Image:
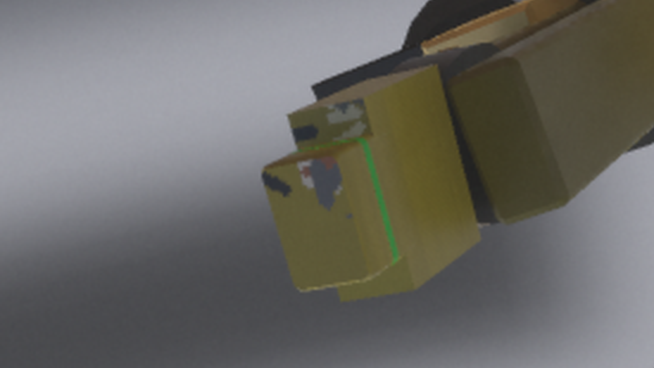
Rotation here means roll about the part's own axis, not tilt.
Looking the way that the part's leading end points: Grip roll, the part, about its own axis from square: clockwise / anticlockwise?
Anticlockwise
